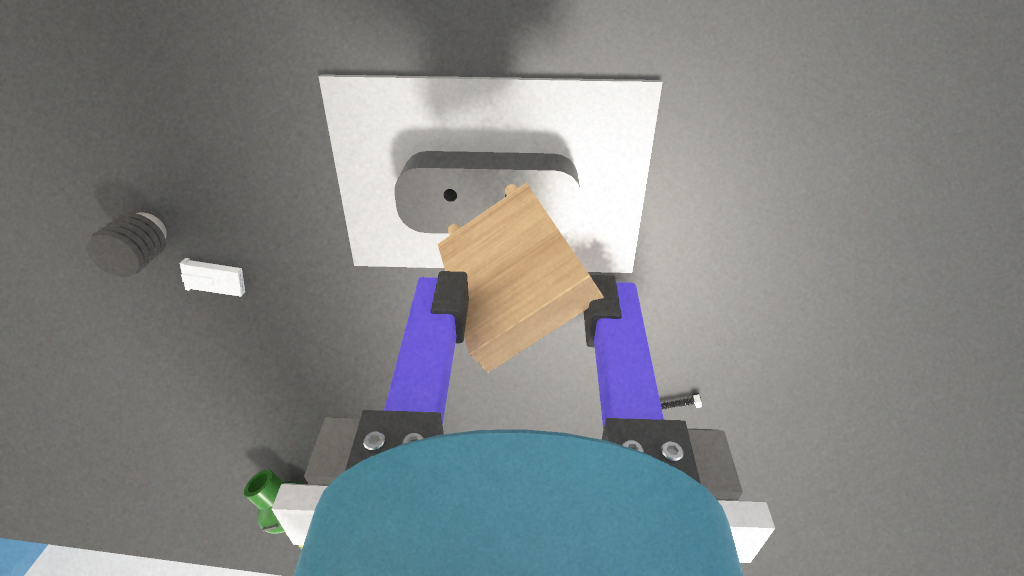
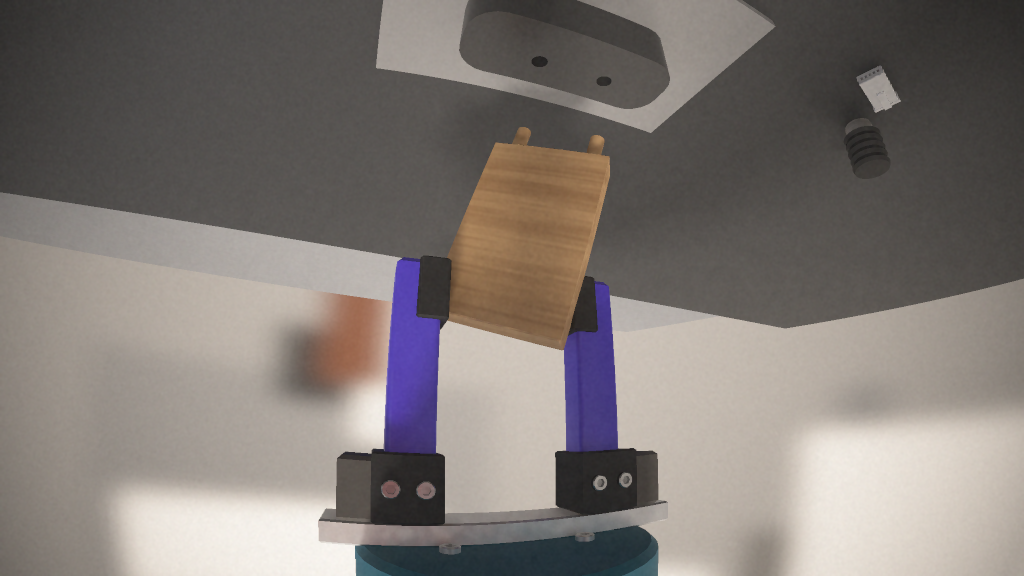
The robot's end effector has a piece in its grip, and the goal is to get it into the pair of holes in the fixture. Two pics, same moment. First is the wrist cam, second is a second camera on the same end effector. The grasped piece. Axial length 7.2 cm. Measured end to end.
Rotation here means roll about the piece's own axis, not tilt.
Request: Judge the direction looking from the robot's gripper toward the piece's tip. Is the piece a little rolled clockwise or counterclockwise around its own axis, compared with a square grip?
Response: Counterclockwise
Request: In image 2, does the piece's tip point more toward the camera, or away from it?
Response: Away
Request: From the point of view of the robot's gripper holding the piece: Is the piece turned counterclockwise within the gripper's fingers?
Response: Yes
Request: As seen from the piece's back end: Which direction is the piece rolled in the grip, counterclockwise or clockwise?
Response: Counterclockwise
